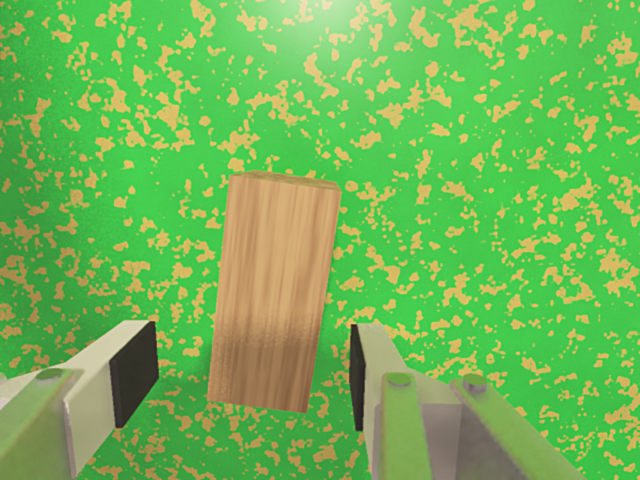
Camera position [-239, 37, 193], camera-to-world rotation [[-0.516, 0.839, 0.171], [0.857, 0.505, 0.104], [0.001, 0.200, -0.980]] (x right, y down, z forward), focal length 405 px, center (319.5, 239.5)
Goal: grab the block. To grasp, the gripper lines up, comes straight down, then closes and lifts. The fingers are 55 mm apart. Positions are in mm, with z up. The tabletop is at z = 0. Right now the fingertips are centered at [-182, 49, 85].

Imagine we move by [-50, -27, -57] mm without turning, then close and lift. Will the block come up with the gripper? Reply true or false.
false

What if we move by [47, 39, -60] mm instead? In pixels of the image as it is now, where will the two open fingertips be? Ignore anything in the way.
[239, 409] and [358, 410]

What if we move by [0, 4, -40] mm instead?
[208, 306] and [351, 308]
